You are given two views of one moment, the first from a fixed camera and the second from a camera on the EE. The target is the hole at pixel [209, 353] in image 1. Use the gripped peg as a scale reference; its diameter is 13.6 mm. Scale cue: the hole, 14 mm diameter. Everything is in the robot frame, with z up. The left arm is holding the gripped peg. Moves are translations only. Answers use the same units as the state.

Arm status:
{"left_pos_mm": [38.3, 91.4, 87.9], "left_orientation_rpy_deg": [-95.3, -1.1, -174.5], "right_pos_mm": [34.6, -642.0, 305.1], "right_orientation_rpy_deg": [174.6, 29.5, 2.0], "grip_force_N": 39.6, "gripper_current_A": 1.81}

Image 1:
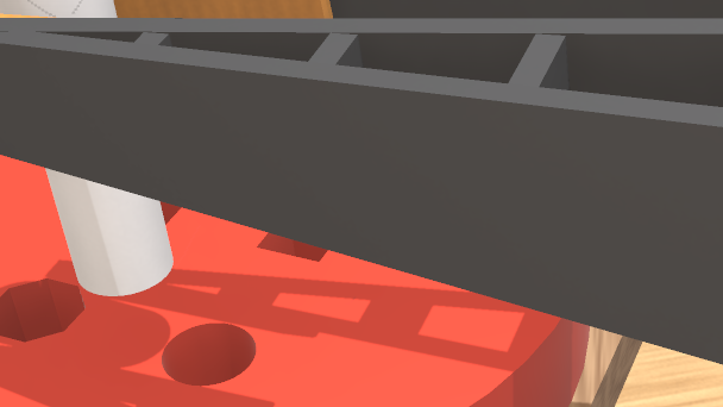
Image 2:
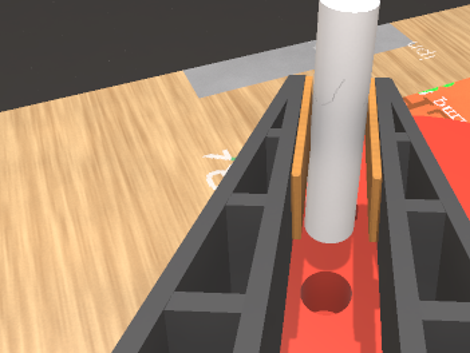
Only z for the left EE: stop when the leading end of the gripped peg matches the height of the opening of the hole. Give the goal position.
[38.3, 91.4, 73.7]

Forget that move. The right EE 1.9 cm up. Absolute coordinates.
[34.6, -642.0, 324.1]
